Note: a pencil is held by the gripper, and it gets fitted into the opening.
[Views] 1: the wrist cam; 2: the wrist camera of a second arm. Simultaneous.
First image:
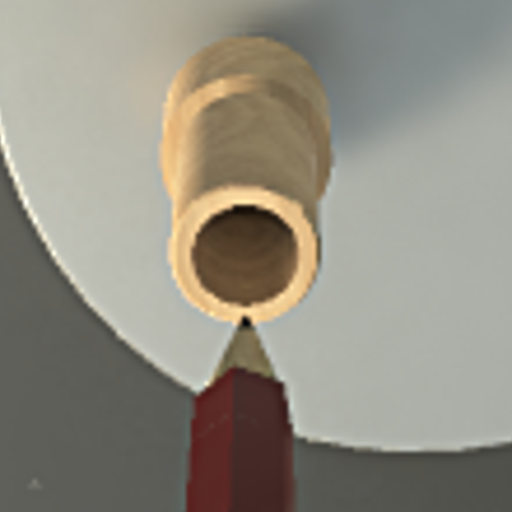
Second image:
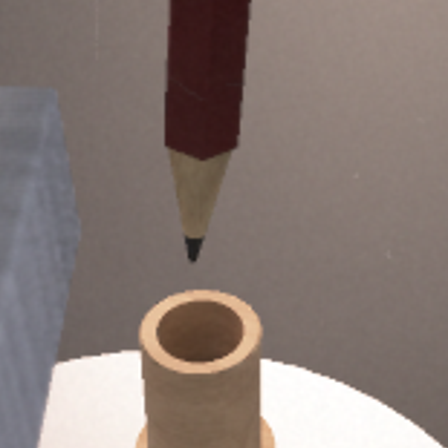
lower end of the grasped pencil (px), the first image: [245, 319]
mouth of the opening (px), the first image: [245, 256]
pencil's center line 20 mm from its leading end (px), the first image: [243, 402]
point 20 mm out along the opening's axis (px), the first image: [244, 346]
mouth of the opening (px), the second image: [200, 330]
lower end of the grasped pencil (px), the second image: [192, 260]
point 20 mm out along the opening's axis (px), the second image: [195, 222]
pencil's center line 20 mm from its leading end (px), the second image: [200, 148]
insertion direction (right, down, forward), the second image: [-0.04, 0.76, 0.64]
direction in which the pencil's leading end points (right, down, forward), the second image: [-0.12, 0.73, 0.67]
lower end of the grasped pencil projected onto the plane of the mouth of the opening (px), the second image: [195, 329]
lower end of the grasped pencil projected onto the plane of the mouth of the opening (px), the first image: [246, 262]
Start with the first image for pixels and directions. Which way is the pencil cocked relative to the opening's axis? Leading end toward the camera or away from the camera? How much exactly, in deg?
away, 5 deg
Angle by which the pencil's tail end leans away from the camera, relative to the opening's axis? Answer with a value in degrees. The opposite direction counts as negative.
-5
